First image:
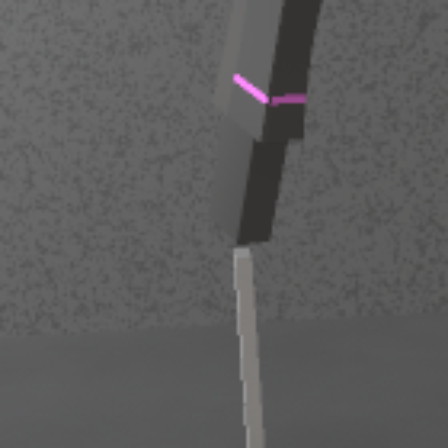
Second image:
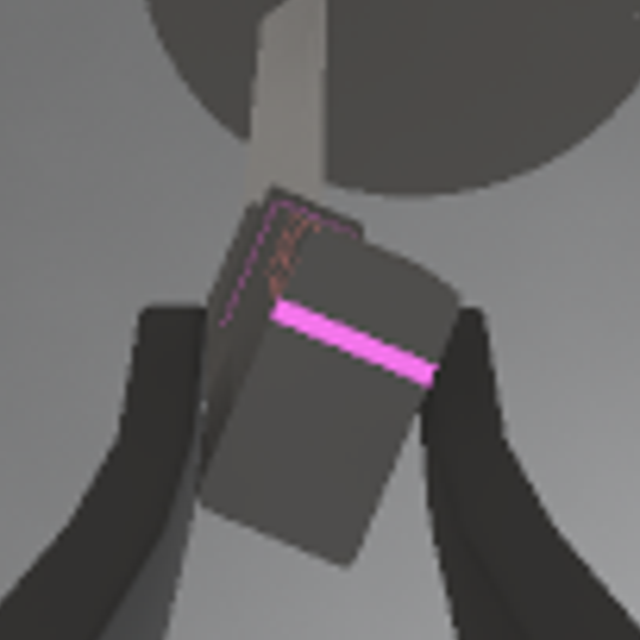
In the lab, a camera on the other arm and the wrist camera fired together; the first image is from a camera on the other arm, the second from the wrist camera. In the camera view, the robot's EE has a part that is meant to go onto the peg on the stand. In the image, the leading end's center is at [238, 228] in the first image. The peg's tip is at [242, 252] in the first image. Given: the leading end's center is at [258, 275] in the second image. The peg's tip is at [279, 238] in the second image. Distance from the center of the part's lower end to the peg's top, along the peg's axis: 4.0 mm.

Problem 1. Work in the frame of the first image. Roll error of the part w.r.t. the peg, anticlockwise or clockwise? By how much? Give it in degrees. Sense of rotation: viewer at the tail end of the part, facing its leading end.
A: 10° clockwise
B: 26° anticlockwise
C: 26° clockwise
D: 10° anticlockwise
B
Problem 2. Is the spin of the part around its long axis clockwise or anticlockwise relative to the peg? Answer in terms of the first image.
anticlockwise
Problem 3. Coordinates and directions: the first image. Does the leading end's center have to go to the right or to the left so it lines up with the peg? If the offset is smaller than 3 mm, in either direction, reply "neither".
neither
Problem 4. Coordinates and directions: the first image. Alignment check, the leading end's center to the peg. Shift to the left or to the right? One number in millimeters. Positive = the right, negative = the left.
0.4
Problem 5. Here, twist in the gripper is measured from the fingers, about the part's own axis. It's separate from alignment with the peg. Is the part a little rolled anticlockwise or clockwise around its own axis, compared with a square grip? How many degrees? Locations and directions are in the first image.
23° clockwise
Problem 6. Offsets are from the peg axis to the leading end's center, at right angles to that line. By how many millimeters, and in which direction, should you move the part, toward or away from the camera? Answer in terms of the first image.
2.6 mm toward the camera
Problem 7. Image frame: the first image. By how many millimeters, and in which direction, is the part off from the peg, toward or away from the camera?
2.6 mm away from the camera
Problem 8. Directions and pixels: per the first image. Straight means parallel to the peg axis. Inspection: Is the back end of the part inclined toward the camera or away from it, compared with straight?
The back end is inclined 17° toward the camera.
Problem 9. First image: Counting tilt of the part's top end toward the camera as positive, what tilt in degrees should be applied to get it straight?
-17°
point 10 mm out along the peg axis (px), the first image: [238, 197]
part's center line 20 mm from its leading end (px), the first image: [255, 124]
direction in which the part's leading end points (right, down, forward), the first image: [-0.14, 0.86, 0.50]
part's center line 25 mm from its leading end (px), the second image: [278, 308]
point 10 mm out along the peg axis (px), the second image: [276, 286]
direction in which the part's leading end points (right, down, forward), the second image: [-0.07, 0.07, 1.00]
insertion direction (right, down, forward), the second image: [0.03, -0.27, 0.96]
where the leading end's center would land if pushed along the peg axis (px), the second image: [260, 256]
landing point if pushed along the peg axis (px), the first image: [239, 249]
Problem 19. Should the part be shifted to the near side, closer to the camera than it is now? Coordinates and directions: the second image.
Yes
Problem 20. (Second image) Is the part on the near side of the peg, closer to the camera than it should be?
No
